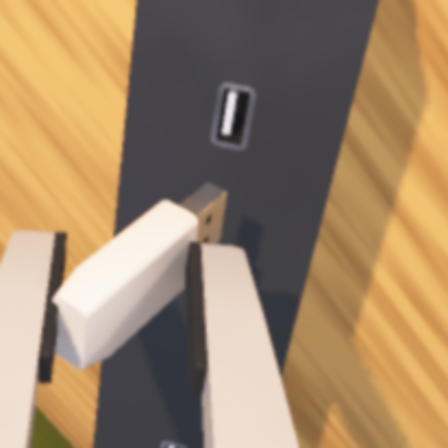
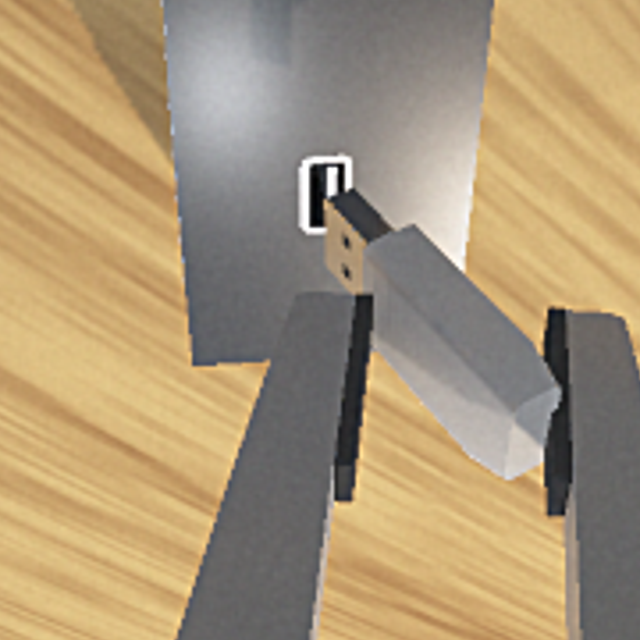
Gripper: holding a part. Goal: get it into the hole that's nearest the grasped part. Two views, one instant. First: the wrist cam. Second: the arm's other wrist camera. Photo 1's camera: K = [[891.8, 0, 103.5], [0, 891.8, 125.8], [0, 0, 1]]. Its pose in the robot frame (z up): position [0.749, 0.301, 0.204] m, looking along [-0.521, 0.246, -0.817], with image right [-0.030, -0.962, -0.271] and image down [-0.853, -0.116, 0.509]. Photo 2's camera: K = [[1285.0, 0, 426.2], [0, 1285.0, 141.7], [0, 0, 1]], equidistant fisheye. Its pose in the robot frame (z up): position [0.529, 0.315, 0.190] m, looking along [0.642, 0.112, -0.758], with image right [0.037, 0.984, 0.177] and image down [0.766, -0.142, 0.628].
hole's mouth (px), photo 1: (232, 116)
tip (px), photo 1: (214, 210)
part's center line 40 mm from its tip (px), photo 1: (76, 326)
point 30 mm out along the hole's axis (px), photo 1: (206, 203)
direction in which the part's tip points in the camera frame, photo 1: [0.64, -0.41, 0.65]
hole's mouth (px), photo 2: (326, 195)
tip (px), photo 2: (338, 225)
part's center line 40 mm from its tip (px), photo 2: (522, 424)
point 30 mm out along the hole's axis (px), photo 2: (354, 346)
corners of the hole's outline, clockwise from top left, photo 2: (308, 163), (345, 160), (343, 225), (308, 228)
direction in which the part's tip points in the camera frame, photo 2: [-0.56, -0.52, 0.64]
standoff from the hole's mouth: 18.0 mm
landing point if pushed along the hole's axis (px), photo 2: (322, 140)
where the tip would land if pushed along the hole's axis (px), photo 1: (228, 160)
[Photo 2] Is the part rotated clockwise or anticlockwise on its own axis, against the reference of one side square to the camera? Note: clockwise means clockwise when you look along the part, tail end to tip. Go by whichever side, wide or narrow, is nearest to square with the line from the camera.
clockwise
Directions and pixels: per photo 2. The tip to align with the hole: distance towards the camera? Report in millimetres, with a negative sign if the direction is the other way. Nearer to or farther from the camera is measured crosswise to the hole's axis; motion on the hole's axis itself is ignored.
-10.5
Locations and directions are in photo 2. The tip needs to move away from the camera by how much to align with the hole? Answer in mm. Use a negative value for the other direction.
10.5
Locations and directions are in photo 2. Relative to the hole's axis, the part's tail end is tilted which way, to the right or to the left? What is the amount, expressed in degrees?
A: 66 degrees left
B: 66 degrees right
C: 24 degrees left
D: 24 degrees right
D
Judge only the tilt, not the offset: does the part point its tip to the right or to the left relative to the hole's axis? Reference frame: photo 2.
left
